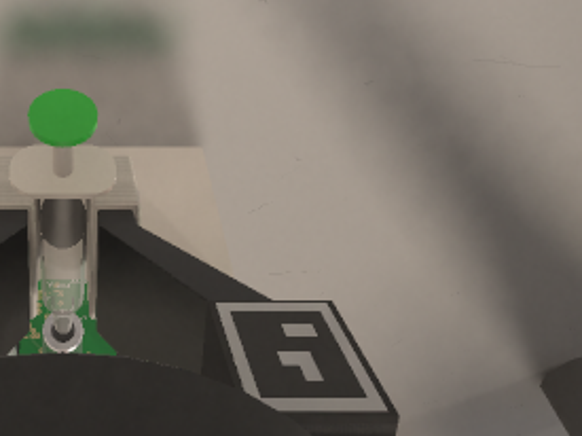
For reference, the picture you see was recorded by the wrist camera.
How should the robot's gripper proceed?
It's lined up and straight, so guide it straight in.
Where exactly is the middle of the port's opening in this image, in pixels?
(62, 329)
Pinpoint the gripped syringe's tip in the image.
(63, 324)
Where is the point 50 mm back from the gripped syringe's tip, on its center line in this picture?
(62, 209)
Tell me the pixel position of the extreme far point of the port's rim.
(62, 317)
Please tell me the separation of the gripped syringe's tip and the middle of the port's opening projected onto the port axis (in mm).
2.5 mm
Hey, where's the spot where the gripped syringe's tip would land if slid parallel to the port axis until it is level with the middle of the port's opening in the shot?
(63, 328)
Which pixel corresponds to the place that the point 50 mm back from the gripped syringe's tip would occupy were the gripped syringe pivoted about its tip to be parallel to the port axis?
(63, 209)
